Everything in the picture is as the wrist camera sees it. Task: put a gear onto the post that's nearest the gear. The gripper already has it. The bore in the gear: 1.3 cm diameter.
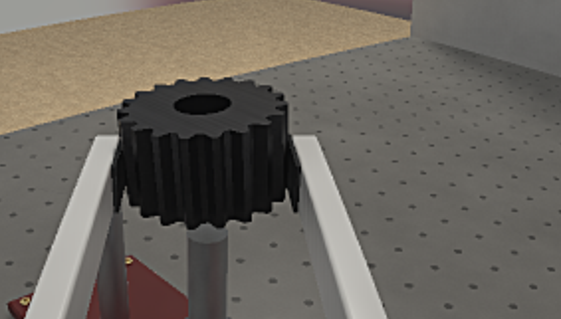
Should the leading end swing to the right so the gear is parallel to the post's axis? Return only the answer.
No
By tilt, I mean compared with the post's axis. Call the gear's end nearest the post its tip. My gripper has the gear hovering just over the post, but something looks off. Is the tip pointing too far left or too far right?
Too far right.
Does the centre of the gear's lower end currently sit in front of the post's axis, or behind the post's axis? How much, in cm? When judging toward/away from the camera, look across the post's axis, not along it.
0.00 cm
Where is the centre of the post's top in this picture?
[207, 232]
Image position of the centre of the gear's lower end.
[207, 187]
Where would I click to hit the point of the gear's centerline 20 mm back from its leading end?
[202, 107]
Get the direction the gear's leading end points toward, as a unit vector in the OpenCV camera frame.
[0.05, 0.89, 0.45]
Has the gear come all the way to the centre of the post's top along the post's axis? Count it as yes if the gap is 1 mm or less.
No
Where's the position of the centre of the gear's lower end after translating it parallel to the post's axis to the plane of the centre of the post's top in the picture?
[207, 232]
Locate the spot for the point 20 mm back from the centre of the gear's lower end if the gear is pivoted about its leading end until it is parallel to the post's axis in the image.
[207, 106]
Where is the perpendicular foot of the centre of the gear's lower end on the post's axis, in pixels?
[207, 187]
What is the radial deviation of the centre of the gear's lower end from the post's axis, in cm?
0.00 cm
